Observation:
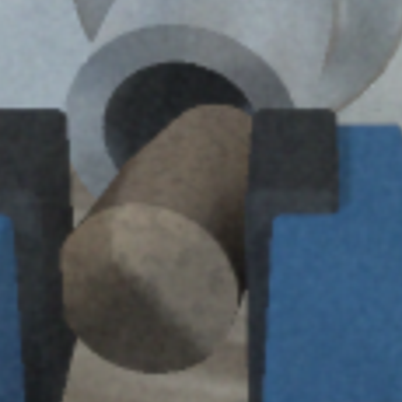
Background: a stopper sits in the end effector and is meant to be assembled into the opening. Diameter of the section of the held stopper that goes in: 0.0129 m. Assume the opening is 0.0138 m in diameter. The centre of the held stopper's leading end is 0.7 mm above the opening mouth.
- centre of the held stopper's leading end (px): [218, 157]
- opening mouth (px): [181, 134]
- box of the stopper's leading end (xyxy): [163, 104, 274, 210]
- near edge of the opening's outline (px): [205, 66]
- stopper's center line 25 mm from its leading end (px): [147, 287]
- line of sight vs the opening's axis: 29°
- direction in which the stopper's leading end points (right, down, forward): [0.16, -0.34, 0.93]
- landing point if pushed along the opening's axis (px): [219, 154]
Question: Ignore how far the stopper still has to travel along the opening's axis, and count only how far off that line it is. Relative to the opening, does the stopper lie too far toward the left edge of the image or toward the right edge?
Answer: It lies too far toward the right edge.
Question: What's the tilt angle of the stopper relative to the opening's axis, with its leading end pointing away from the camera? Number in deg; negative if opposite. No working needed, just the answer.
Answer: 4
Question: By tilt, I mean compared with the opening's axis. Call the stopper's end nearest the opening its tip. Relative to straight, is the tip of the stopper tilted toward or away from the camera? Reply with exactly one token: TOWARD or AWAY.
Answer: AWAY
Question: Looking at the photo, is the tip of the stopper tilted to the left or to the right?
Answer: To the right.
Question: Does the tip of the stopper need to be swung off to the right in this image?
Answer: No.
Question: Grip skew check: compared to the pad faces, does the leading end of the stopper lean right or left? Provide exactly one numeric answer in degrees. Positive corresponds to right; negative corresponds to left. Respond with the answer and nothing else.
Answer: 9
